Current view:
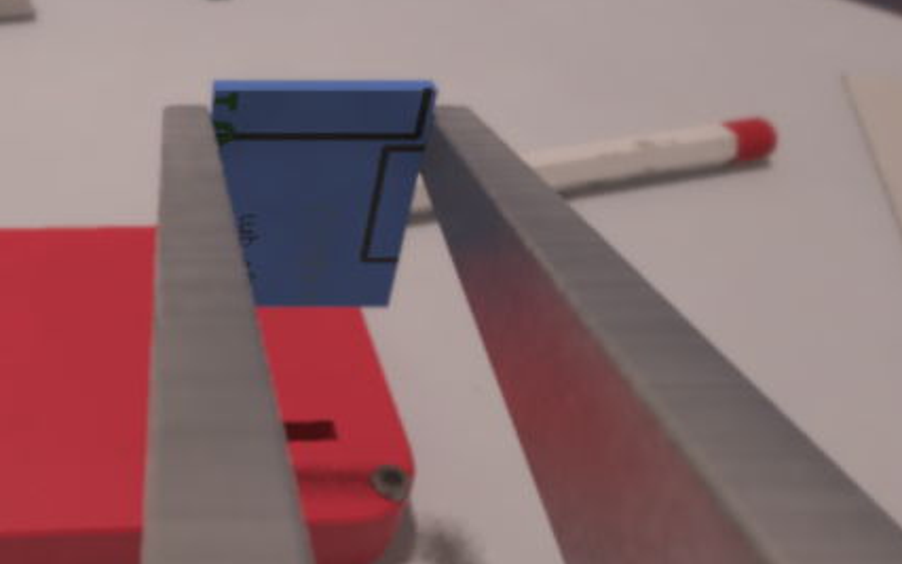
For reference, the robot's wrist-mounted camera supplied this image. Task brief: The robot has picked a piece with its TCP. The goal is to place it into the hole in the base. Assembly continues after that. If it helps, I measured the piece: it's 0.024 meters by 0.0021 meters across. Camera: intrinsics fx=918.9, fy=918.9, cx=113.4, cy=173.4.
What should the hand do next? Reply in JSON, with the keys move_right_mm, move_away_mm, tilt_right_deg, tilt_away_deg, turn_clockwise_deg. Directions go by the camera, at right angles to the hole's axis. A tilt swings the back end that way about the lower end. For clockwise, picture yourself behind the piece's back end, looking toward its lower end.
{"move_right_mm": -1.4, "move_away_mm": 3.9, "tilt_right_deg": 3, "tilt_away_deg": -4, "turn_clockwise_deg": -3}
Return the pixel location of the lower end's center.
(292, 303)
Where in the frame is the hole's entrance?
(254, 432)
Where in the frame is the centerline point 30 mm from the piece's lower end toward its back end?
(322, 100)
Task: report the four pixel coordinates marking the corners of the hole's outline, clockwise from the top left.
(170, 425), (332, 420), (338, 440), (173, 446)
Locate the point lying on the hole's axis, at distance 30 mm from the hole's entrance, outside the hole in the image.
(281, 298)
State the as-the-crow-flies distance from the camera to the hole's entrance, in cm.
14.9 cm
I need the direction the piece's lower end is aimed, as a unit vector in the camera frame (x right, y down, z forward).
[0.00, 0.82, 0.57]
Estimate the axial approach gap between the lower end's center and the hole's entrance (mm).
33.5 mm
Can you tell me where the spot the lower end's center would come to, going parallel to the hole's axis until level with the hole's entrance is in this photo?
(259, 456)
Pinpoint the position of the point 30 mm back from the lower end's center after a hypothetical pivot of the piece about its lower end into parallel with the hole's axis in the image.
(333, 110)
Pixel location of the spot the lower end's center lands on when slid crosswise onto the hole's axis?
(285, 279)
